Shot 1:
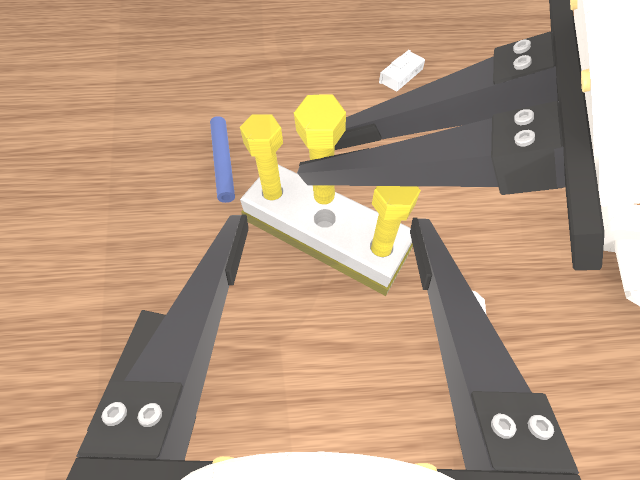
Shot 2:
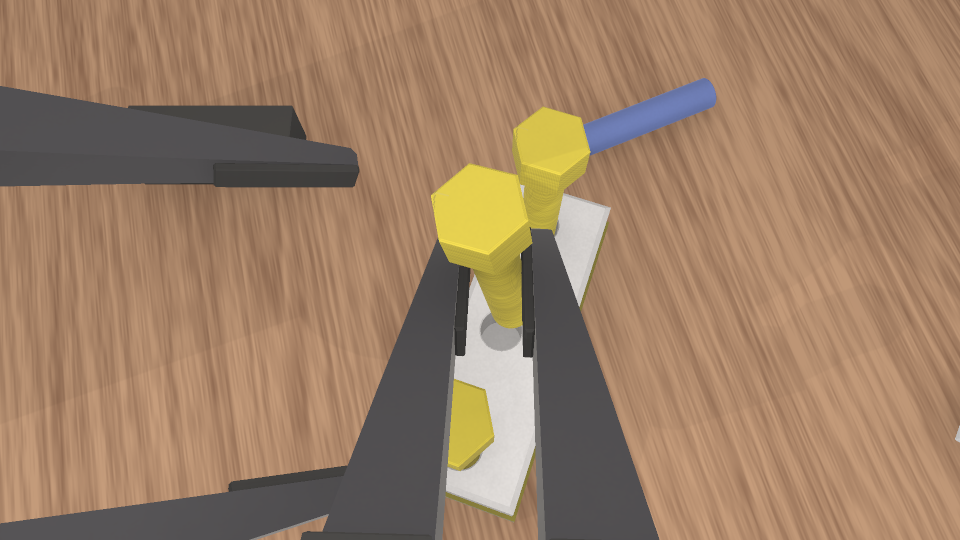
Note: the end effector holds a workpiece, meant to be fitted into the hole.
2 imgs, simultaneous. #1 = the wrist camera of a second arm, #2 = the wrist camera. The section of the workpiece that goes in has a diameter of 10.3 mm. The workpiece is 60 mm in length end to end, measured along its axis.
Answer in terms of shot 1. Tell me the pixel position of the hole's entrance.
(324, 217)
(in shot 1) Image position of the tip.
(324, 195)
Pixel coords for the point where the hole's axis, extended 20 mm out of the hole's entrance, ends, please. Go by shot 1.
(325, 195)
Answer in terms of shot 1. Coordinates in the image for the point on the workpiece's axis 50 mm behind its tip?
(320, 129)
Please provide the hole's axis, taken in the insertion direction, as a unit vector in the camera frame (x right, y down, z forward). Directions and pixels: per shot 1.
[0.01, 0.49, 0.87]
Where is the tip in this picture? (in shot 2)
(511, 308)
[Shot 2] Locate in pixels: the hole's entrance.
(501, 329)
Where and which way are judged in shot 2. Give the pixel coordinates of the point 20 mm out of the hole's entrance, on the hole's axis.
(502, 308)
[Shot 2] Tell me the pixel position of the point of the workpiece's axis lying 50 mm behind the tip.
(485, 229)
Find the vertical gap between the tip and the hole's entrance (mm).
16.6 mm
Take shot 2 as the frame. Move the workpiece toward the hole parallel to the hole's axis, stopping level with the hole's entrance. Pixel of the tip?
(509, 326)
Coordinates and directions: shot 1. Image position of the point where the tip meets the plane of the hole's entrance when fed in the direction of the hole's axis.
(324, 213)
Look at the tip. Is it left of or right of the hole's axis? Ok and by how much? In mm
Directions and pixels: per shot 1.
left, 0.4 mm
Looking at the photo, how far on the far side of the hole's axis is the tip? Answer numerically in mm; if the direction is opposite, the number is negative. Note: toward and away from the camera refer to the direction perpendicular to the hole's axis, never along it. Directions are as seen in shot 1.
2.5
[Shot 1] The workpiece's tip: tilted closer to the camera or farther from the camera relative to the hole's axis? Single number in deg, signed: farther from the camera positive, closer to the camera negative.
7.0
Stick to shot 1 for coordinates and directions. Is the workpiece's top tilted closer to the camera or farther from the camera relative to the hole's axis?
closer
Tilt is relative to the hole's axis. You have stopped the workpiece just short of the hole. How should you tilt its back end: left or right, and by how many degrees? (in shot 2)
Right, 7.2°
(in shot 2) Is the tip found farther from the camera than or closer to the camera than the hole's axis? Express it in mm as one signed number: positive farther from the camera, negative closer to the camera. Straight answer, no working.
1.0
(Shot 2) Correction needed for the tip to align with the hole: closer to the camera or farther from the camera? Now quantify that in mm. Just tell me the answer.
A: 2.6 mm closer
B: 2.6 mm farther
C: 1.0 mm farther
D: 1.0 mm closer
D
